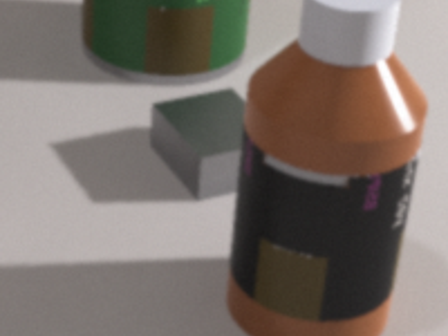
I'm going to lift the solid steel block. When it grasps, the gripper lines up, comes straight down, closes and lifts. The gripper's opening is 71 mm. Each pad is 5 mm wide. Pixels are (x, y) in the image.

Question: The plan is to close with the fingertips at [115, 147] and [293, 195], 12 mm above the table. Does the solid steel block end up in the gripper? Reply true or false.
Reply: false
